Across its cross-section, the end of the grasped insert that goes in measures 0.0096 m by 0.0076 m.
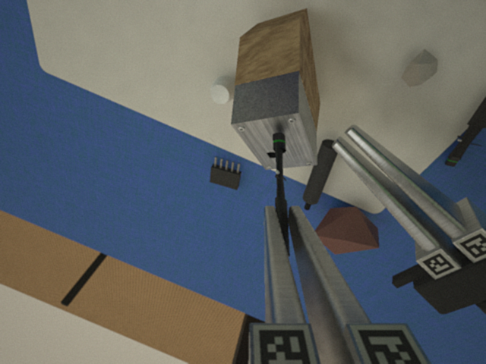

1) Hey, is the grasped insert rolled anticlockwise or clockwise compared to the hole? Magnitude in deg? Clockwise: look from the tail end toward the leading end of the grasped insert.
Hard to tell from this view: somewhere between 21° clockwise and 12° anticlockwise. A closer look or another angle would help.
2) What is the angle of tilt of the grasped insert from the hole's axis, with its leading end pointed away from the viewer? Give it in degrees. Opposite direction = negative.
-2
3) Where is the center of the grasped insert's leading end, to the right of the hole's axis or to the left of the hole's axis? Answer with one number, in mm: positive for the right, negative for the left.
4.0
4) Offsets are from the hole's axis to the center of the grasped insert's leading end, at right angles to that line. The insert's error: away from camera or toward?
Toward the camera.
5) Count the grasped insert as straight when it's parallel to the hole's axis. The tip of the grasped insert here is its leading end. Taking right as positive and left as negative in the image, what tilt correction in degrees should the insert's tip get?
4°
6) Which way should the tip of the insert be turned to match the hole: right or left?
Right
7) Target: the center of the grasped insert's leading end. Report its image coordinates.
(278, 135)
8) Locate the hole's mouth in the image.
(271, 155)
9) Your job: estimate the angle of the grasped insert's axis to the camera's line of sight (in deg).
61°
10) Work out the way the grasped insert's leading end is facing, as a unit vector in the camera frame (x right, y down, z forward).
[0.00, -0.94, 0.34]
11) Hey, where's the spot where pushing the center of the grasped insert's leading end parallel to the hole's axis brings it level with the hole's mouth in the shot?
(278, 133)
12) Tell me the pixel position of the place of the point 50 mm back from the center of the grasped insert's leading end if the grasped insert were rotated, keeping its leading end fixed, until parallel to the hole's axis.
(275, 206)
